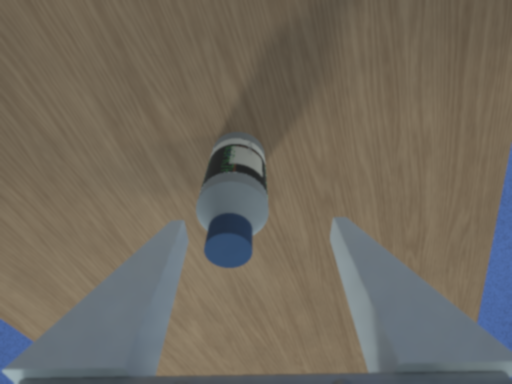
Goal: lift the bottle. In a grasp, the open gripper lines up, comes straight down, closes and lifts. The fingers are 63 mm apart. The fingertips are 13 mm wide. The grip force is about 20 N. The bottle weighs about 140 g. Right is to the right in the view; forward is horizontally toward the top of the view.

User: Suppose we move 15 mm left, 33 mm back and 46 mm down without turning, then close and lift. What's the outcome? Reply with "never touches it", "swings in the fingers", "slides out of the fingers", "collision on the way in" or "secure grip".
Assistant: secure grip

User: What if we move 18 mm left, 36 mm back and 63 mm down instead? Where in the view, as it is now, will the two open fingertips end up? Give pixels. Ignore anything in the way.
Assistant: [186, 209] and [276, 208]

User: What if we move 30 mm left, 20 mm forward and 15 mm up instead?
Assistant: [83, 214] and [262, 211]

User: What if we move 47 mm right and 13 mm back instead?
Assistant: [291, 251] and [428, 249]

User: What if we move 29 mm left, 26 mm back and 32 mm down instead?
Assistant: [154, 227] and [262, 225]
